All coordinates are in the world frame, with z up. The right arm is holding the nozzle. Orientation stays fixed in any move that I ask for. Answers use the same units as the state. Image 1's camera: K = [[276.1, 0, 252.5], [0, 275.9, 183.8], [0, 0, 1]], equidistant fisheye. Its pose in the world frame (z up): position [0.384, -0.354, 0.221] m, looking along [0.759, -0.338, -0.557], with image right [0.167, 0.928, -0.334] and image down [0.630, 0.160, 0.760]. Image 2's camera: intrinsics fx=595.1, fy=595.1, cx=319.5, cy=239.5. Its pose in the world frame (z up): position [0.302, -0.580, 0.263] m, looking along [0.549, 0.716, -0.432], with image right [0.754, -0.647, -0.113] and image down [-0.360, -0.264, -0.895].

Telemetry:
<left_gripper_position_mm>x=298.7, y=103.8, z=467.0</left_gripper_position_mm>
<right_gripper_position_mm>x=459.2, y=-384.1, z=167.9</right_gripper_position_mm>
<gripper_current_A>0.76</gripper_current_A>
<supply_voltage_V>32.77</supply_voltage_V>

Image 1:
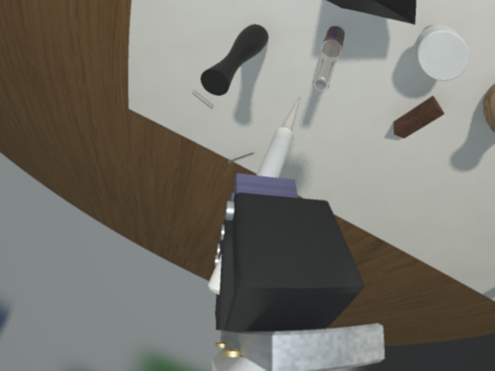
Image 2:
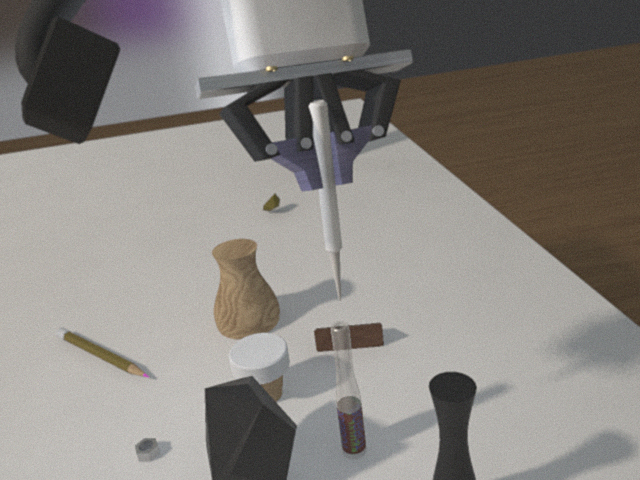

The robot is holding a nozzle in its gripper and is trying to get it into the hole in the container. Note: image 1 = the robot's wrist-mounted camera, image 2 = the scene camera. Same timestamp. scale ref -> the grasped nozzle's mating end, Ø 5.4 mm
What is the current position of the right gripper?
x=459.2, y=-384.1, z=167.9

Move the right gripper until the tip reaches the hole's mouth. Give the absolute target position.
x=463.1, y=-376.6, z=147.7

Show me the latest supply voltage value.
32.77 V

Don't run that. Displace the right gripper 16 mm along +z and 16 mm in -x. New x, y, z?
x=443.2, y=-384.1, z=183.9
